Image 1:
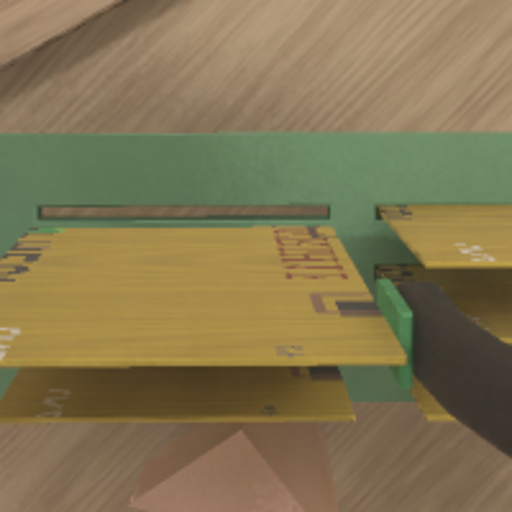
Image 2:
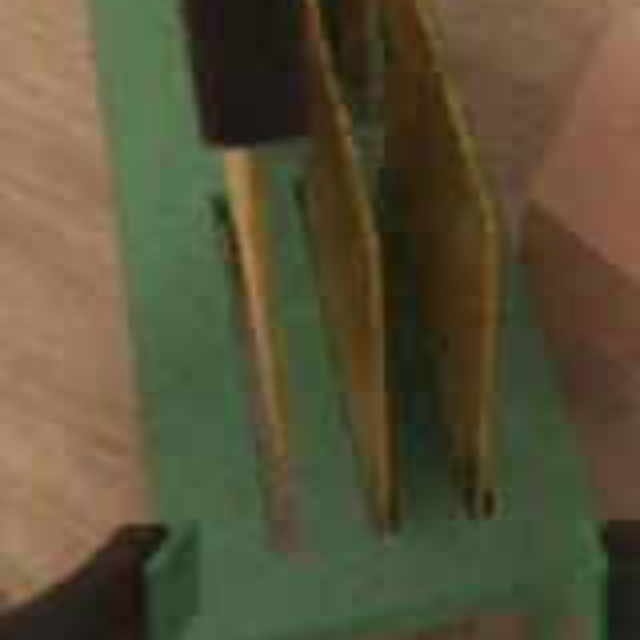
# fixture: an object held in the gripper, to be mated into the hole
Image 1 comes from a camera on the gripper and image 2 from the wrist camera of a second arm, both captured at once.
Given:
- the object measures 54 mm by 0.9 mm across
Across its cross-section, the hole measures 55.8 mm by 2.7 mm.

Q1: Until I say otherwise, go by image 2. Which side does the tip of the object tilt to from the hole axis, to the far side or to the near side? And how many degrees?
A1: 0 degrees
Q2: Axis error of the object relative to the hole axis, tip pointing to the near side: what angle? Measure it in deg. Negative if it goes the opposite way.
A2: 0
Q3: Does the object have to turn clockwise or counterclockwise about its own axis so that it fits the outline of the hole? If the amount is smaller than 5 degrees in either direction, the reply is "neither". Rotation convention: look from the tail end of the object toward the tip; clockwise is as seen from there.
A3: neither
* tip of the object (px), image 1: [180, 229]
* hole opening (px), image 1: [183, 213]
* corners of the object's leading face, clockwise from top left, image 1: [37, 228], [323, 226], [323, 231], [37, 233]
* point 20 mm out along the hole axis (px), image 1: [179, 230]
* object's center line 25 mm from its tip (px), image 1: [176, 256]
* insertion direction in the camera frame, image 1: [-0.01, -0.01, 1.00]
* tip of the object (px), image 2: [251, 291]
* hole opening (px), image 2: [253, 358]
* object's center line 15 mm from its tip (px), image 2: [241, 210]
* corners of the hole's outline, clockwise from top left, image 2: [213, 195], [233, 192], [301, 550], [278, 555]
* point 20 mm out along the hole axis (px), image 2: [240, 260]
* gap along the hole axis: 13.8 mm
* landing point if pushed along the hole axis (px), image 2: [260, 357]
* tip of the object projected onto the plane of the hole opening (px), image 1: [183, 218]
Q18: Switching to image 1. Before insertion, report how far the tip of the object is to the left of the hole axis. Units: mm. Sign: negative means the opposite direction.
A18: 0.0
